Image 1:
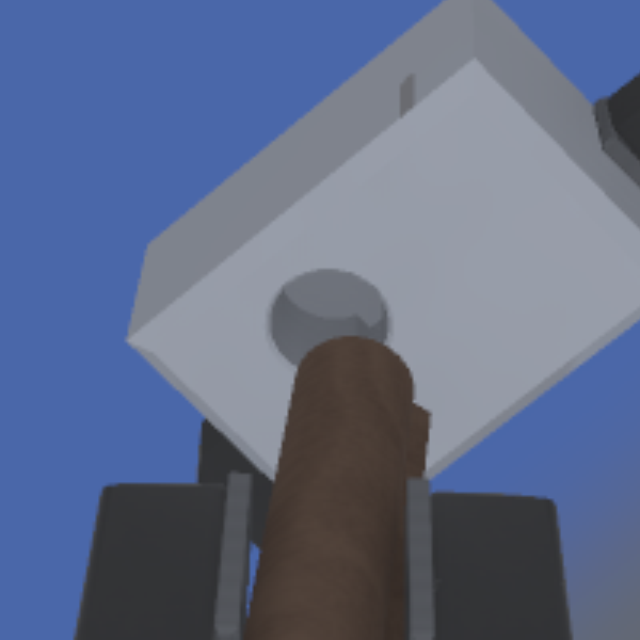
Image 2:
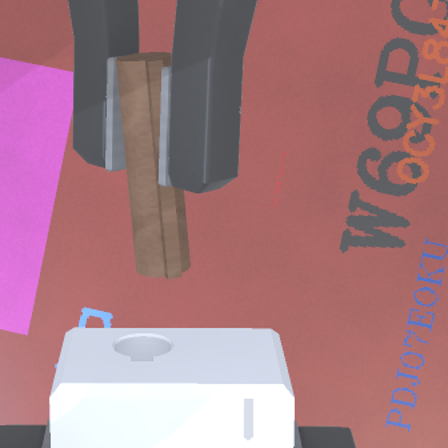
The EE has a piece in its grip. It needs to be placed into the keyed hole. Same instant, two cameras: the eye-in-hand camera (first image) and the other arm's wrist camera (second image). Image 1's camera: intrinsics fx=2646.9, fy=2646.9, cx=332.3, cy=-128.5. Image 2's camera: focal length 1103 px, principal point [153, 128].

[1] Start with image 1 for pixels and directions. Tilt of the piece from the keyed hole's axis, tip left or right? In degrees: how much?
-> right, 3°
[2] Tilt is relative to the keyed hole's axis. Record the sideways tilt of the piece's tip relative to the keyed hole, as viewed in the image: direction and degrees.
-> Right, 3°
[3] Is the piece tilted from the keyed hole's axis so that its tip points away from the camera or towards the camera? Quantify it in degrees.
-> towards, 4°
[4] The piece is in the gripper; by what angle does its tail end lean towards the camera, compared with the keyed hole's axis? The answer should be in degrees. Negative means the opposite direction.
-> -4
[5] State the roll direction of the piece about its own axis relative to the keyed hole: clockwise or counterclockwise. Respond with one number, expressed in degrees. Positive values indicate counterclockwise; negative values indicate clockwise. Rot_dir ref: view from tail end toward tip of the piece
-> 19
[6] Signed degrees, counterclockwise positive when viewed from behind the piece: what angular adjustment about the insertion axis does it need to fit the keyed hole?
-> -19
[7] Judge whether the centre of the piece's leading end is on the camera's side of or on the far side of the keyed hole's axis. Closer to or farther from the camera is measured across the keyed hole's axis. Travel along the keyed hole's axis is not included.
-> camera's side
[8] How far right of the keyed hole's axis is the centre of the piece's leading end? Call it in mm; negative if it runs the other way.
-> 2.0
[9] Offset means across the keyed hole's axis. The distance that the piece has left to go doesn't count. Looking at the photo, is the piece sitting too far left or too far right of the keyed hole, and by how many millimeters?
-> Too far right, 2.0 mm
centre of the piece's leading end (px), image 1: [354, 387]
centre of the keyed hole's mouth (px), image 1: [329, 326]
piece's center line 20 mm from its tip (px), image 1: [322, 582]
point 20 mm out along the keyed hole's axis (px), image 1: [316, 484]
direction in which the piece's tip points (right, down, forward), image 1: [0.10, -0.39, 0.92]
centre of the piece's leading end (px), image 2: [163, 267]
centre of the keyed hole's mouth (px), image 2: [143, 345]
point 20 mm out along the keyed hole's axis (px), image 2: [142, 212]
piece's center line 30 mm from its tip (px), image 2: [144, 61]
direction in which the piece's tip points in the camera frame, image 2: [0.09, 0.98, 0.20]
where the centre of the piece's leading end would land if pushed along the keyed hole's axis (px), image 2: [163, 344]
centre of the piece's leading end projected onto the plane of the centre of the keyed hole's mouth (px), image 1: [359, 299]
